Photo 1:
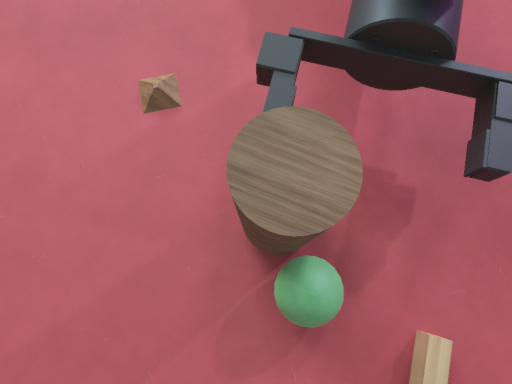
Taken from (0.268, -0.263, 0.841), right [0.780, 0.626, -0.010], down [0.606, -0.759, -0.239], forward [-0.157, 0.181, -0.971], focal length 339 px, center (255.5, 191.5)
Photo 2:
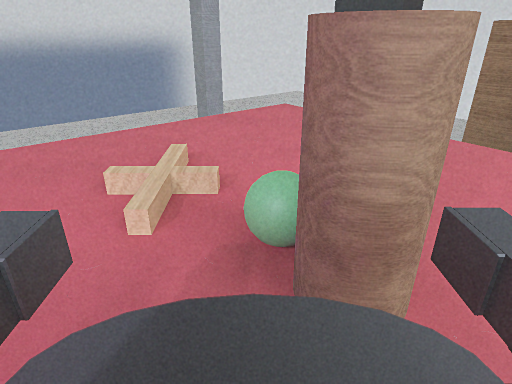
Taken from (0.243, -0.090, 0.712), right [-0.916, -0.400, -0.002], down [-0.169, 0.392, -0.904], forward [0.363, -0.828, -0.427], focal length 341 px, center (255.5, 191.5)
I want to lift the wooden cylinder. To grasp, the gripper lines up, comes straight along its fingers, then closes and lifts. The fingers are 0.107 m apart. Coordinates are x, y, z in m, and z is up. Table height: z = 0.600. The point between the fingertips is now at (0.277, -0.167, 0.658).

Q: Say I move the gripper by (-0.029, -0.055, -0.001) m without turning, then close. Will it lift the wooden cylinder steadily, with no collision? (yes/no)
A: yes
